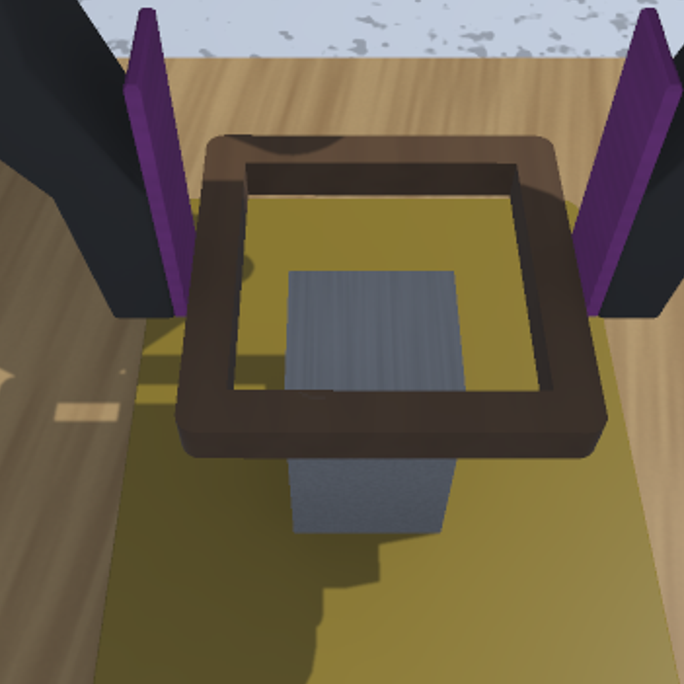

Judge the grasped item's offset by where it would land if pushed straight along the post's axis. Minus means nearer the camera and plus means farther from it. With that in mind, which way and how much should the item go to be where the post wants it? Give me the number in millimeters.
-3 mm

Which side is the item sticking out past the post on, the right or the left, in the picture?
right

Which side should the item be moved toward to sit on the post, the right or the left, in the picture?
left

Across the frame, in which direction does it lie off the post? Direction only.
right
